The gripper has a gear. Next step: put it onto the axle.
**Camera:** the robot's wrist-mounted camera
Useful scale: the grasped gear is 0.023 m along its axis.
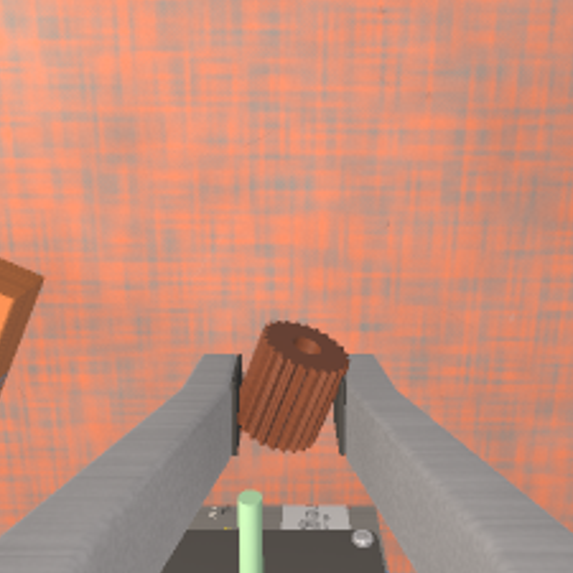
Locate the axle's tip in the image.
(250, 497)

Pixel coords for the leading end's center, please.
(274, 421)

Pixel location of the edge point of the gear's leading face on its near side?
(274, 447)

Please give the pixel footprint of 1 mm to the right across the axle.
3.8

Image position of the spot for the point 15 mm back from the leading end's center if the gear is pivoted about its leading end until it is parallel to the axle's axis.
(274, 365)

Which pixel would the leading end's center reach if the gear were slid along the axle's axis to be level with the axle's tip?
(275, 504)

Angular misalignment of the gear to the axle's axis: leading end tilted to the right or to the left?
left

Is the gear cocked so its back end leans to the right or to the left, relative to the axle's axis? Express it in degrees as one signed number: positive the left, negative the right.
-19

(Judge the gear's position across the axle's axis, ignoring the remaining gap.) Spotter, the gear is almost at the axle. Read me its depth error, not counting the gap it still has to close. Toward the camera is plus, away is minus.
+3.2 mm

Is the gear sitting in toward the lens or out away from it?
in

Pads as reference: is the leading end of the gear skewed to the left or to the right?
left

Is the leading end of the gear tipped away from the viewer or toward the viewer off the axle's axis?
away
